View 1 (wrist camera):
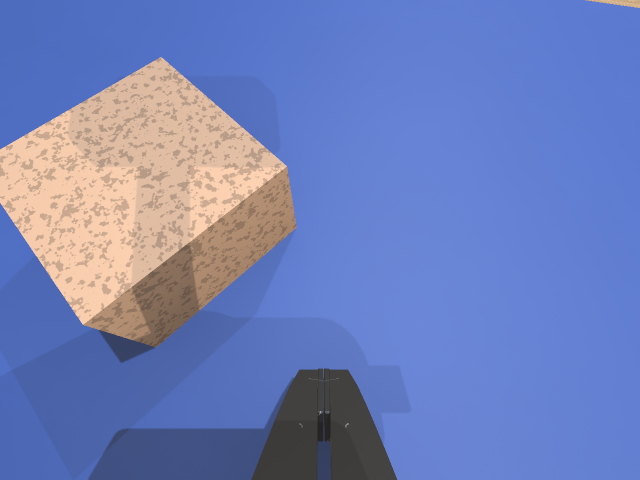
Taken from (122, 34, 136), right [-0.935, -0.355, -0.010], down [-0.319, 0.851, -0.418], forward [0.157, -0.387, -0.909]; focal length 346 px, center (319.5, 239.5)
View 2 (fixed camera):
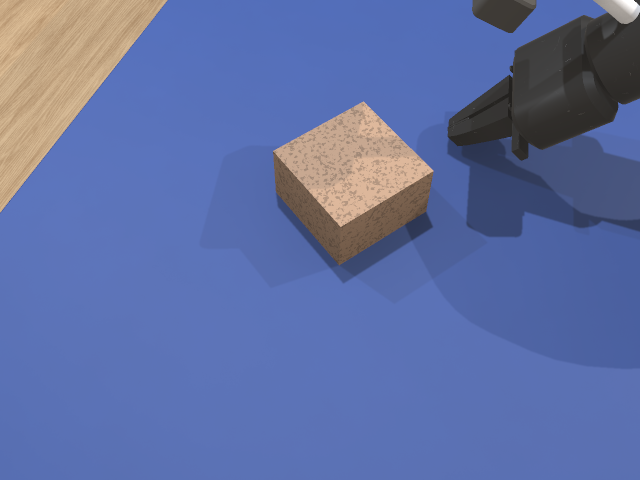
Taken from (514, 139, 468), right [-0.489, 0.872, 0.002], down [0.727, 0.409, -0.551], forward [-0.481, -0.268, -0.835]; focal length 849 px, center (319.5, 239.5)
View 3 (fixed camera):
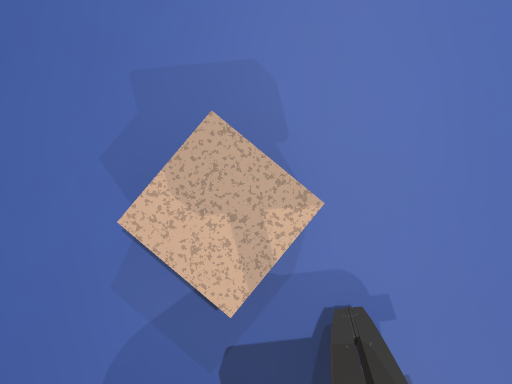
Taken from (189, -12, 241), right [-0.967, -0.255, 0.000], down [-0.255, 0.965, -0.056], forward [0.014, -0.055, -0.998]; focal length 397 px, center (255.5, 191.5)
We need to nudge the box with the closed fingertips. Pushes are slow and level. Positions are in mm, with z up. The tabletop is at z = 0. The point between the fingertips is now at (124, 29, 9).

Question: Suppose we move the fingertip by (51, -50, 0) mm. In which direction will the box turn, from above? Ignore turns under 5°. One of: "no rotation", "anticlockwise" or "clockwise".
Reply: anticlockwise

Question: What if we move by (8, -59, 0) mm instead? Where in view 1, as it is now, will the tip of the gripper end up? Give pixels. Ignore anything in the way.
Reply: (356, 229)

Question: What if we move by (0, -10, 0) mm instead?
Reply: (332, 351)

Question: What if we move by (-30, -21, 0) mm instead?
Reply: (426, 353)
